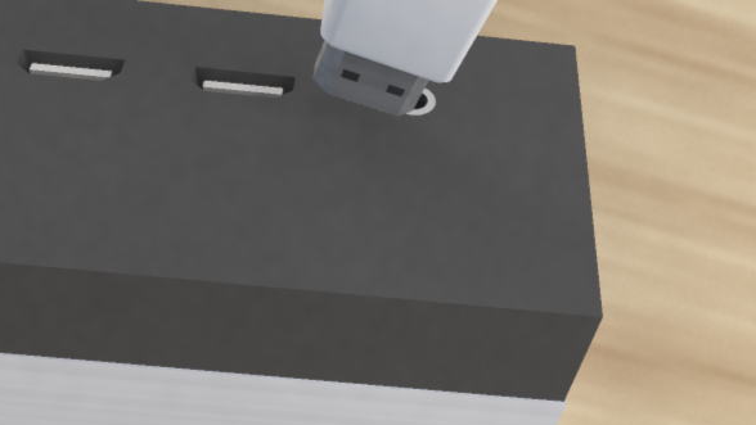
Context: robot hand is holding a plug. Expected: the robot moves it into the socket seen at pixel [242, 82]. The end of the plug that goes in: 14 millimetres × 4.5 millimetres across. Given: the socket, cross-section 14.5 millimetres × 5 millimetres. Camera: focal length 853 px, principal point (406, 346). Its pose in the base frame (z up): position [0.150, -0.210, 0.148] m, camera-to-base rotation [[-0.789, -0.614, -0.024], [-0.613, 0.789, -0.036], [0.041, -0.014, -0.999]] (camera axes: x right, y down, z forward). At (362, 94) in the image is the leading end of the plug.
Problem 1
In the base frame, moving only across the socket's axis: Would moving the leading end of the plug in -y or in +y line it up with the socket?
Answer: +y
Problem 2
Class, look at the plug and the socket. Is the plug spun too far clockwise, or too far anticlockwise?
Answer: anticlockwise
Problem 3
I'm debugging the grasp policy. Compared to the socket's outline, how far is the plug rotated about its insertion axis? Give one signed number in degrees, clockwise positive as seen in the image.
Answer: -2°
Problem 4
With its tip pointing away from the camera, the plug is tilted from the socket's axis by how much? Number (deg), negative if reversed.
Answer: 5
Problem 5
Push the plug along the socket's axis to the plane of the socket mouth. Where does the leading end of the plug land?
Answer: (361, 125)
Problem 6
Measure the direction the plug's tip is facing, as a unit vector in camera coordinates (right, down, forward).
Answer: [-0.38, 0.47, 0.80]
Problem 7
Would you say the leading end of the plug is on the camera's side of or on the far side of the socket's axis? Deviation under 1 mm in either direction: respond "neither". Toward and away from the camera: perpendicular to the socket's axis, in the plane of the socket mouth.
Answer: Camera's side
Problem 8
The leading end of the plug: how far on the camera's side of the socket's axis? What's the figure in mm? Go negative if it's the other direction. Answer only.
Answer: 8.7
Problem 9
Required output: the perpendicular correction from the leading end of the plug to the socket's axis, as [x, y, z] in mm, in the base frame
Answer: [17.6, 5.0, -3.6]
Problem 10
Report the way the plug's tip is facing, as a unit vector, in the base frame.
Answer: [-0.01, 0.57, -0.82]
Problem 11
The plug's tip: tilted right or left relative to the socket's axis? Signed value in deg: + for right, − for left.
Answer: -17
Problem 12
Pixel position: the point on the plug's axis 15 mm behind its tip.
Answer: (405, 6)
